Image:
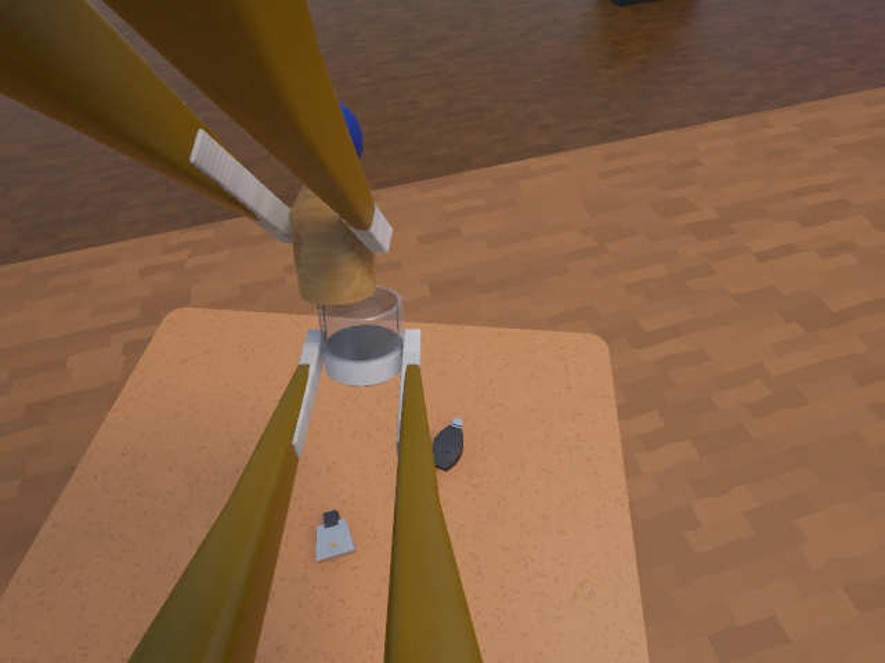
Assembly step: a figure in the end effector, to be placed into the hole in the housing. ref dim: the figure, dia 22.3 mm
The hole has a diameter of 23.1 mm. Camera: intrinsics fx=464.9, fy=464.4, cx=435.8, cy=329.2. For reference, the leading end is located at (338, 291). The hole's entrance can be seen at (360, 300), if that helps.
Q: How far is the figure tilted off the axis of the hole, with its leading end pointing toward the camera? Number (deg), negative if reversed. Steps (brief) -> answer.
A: If it were straight, the figure would be seen about 67° from end-on
It's seen about 67° from end-on
Its rear end leans 67 - 67 = 0°
Final answer: 0
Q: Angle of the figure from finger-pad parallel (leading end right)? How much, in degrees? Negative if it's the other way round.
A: 0
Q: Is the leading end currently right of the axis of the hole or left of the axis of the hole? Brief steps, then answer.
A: Leading end at (338, 291), hole at (360, 300)
Gap along the axis ≈ 4.6 mm
Pushed straight in, it lands at (339, 305)
Its miss has a component of 20.7 px left
Scale that way ≈ 3.33 px/mm
Offset = 20.7 / 3.33 = 6.2 mm
Final answer: Left
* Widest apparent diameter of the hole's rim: 76 px
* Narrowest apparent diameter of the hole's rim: 31 px
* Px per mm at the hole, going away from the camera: 1.3
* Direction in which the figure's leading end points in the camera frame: [-0.01, 0.88, 0.47]
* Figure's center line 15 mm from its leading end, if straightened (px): (333, 242)
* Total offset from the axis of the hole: 6.6 mm
